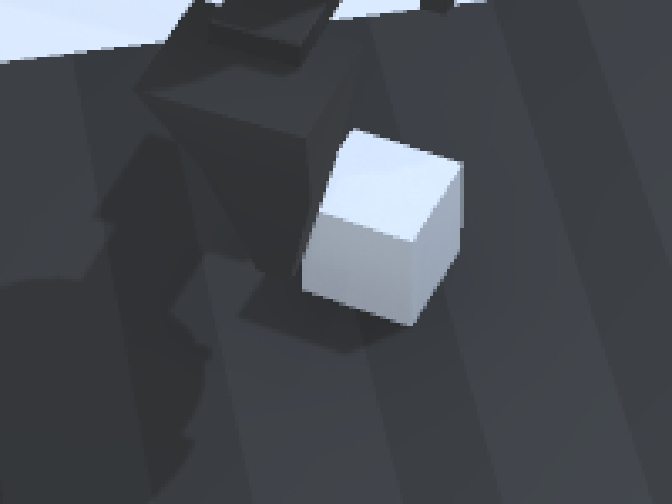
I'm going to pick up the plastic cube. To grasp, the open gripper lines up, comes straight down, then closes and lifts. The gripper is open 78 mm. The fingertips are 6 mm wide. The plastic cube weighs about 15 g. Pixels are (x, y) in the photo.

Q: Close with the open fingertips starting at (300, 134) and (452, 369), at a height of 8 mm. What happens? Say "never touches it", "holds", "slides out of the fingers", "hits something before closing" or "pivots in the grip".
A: holds
